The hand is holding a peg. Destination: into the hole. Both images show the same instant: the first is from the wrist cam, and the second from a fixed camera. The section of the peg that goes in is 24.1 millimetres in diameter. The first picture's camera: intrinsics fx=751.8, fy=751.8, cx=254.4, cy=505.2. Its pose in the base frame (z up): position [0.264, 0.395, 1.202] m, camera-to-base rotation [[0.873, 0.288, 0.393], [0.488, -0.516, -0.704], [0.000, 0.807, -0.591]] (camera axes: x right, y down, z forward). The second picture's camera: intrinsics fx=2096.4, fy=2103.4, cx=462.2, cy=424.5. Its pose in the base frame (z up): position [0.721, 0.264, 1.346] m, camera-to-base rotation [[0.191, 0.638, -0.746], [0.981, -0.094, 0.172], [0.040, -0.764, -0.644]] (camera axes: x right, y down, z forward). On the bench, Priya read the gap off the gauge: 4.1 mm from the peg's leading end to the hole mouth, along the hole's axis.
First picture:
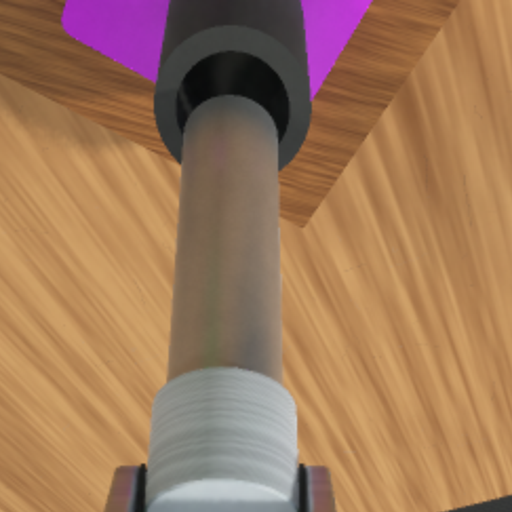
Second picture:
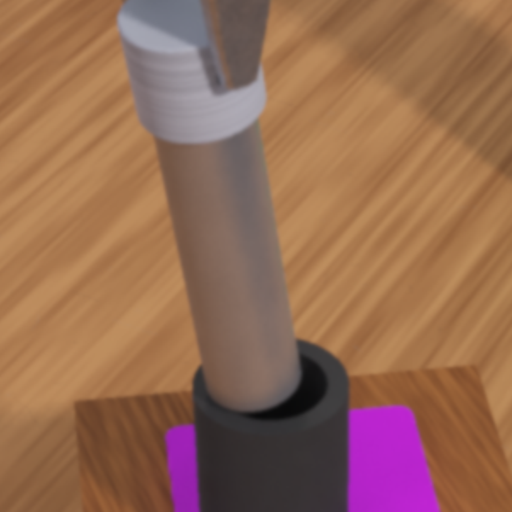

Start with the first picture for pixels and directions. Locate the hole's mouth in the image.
(232, 112)
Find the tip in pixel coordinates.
(230, 139)
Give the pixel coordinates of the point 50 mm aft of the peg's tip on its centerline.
(227, 284)
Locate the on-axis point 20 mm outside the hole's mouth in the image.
(231, 153)
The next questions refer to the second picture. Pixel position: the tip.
(253, 377)
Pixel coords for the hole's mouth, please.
(270, 384)
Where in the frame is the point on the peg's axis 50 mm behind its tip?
(224, 225)
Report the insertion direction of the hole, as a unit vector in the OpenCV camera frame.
[-0.04, 0.76, 0.64]
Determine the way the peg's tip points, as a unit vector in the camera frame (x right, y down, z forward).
[0.07, 0.70, 0.71]
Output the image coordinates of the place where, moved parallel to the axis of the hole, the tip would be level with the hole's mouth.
(253, 390)
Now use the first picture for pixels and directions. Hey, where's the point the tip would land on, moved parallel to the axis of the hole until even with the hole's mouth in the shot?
(230, 131)
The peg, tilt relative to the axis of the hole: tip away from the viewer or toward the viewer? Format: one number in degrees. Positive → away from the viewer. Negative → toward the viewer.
-8
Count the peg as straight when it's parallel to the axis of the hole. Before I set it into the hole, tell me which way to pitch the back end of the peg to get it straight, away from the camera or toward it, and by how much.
Toward the camera by 8°
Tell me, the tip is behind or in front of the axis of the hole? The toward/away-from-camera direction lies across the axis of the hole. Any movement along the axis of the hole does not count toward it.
Behind
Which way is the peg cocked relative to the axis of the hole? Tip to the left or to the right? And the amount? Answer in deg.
Left, 1°
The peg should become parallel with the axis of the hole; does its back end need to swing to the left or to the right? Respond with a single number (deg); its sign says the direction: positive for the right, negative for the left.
-1
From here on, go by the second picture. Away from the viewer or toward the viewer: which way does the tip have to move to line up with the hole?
Away
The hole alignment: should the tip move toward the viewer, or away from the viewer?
Away
